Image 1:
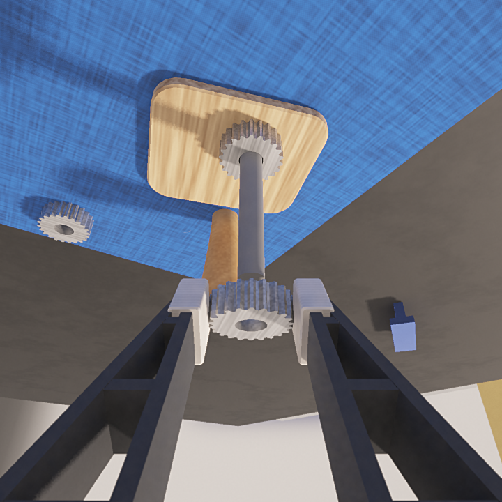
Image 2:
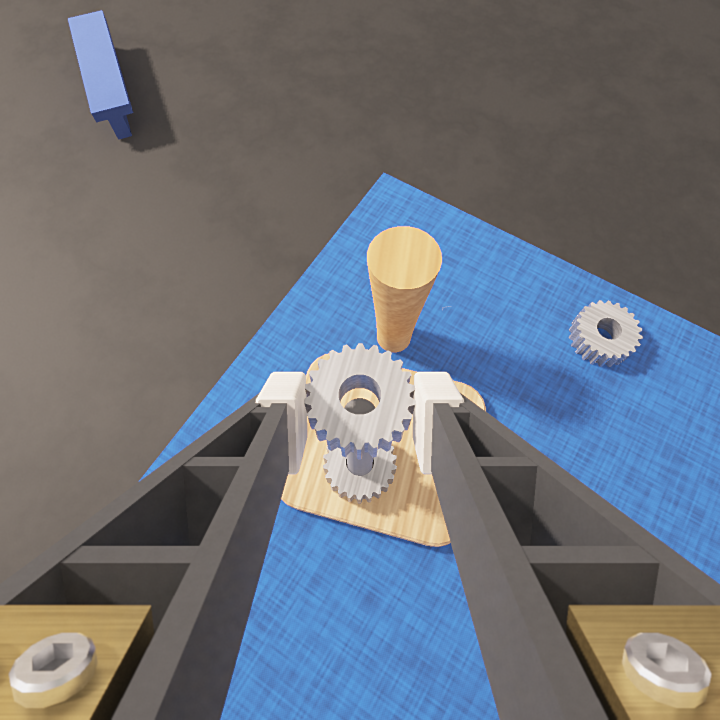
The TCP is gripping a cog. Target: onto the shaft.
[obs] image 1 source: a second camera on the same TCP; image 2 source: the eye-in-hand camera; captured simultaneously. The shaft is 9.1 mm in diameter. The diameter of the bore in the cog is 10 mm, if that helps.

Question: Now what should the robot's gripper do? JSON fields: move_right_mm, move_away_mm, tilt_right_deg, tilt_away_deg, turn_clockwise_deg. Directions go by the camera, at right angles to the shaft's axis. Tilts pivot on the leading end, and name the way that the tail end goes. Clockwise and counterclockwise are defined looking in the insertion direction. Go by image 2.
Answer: {"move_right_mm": 0.0, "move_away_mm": 0.3, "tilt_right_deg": 0, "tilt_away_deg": 0, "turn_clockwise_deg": 0}
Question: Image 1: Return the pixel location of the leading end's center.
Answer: (251,297)
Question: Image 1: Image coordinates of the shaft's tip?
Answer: (251,279)
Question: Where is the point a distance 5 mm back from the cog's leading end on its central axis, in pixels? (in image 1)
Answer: (251,312)
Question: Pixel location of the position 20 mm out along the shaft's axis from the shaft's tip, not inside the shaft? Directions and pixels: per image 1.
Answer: (251,338)
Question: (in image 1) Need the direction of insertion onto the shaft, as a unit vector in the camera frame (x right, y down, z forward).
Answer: [0.00, -0.84, 0.54]
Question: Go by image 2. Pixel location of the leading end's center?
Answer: (359,407)
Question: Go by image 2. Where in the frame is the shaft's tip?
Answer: (359,414)
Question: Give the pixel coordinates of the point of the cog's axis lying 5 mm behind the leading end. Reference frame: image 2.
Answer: (359,400)
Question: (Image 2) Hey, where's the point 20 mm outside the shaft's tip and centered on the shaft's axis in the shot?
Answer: (359,387)
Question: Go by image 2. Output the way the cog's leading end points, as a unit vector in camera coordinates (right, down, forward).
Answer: [0.00, 0.40, 0.92]
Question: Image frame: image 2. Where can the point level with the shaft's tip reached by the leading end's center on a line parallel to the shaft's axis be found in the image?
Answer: (359,415)
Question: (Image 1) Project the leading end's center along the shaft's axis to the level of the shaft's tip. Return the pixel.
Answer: (251,278)
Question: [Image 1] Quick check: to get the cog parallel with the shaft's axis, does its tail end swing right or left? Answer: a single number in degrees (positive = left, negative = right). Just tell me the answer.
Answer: 0.0
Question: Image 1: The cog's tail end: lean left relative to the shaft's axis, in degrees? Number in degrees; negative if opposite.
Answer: 0.0
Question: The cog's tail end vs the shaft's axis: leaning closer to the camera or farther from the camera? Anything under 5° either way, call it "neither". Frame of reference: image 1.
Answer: neither
